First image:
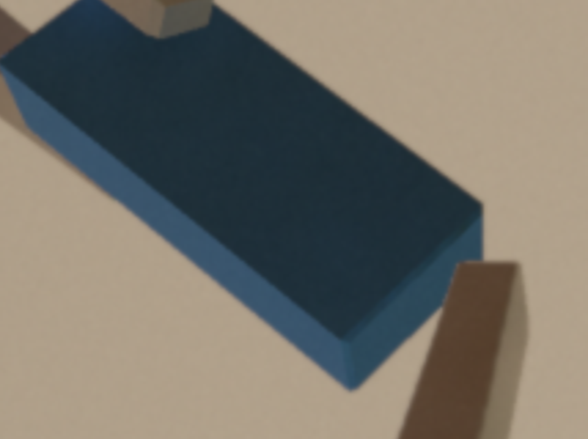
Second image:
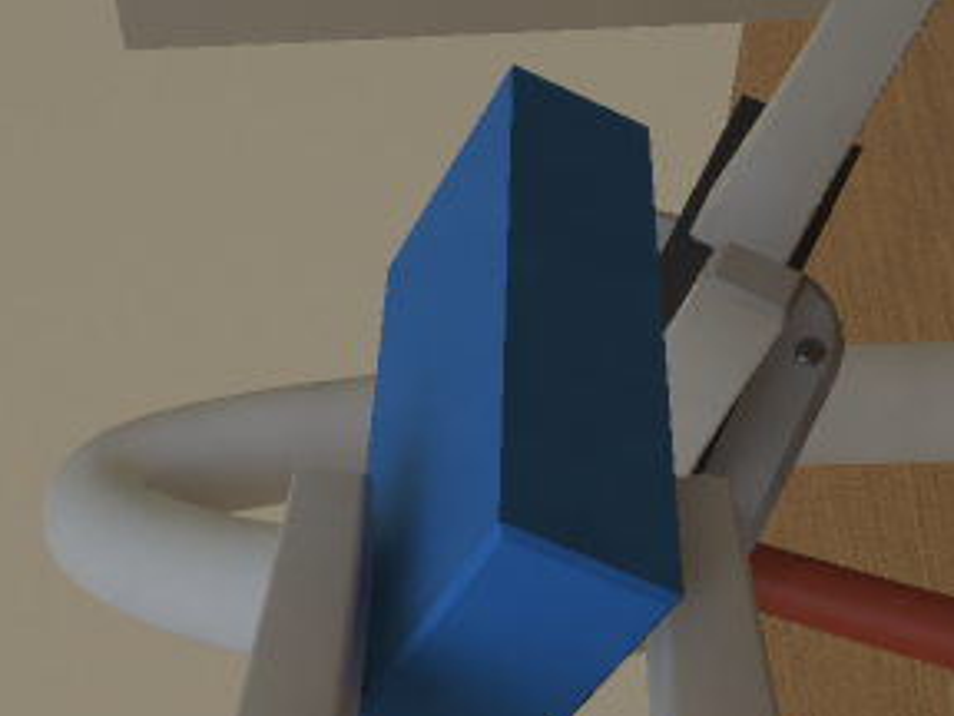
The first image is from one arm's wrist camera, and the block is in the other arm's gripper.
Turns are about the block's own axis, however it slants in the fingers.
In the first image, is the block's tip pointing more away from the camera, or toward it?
Toward
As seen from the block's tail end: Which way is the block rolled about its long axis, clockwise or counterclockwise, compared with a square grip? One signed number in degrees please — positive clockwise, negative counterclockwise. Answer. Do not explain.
28
